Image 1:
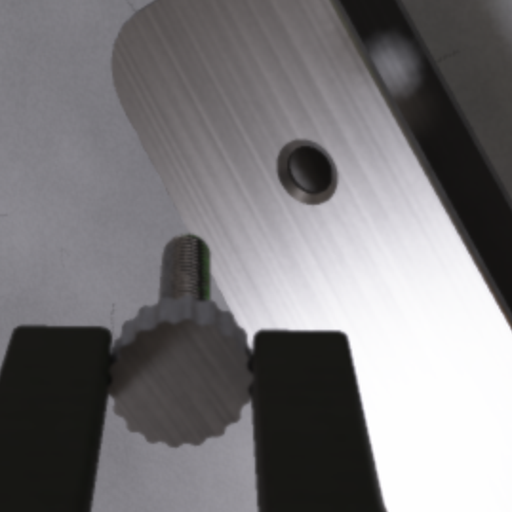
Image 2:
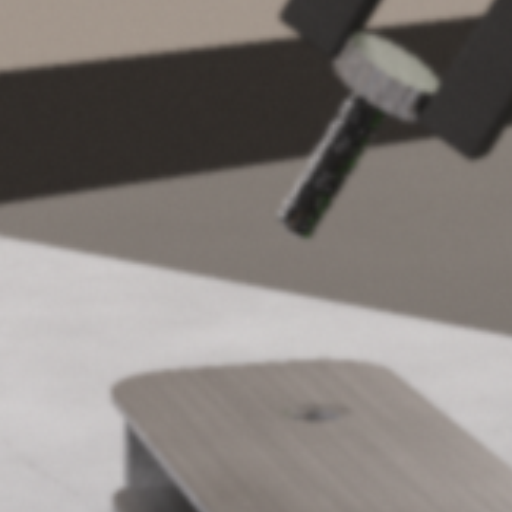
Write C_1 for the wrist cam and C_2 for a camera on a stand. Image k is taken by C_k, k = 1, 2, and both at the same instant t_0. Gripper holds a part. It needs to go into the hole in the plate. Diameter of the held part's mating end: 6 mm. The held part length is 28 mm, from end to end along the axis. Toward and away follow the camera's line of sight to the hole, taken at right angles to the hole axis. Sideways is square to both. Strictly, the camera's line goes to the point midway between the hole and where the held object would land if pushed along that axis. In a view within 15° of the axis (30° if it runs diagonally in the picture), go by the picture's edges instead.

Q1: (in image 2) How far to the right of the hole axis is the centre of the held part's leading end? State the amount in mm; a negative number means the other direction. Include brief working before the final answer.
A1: Tip at (292, 227), hole at (317, 412)
Gap along the axis ≈ 26.1 mm
Pushed straight in, it lands at (293, 413)
Its miss has a component of 23.4 px to the left
Scale that way ≈ 7.22 px/mm
Offset = 23.4 / 7.22 = 3.2 mm
Answer: -3.2
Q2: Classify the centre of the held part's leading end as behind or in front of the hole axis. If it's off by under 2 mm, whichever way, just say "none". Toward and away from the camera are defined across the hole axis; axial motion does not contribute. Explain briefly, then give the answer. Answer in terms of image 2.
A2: Image 2: tip at (292, 227), hole at (317, 412)
Image 1: tip at (186, 254), hole at (306, 172)
Let g be the gap along the axis, d the offset away from image 2's camera, and s the offset to the right in image 2
s ≈ -3.2 mm
In image 2 it looks 25.2 mm out along the axis: 0.97 g + 0.24 d = 25.2
In image 1 it looks -0.7 mm across the axis (down is positive): -0.92 d + 0.39 s = -0.7
Solving: g = 26.1 mm, d = -0.6 mm
Answer: none
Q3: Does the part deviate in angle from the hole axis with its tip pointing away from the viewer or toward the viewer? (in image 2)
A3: Away
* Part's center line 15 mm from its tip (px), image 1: (183, 317)
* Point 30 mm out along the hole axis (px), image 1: (188, 260)
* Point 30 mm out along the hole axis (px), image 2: (316, 198)
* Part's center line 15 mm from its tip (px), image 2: (348, 139)
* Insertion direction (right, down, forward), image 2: [-0.01, 0.99, 0.11]
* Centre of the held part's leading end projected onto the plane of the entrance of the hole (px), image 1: (289, 179)
